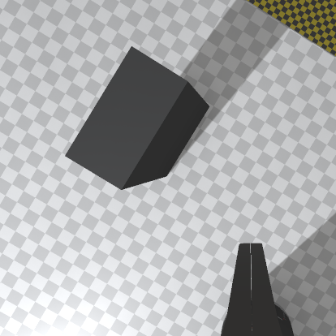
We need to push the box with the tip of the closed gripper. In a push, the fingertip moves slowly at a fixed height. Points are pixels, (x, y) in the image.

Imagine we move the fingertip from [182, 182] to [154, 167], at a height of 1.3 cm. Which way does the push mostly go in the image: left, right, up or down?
left

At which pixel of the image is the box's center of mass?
[153, 125]

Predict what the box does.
It slides, and turns clockwise by about 15° (seen from above).
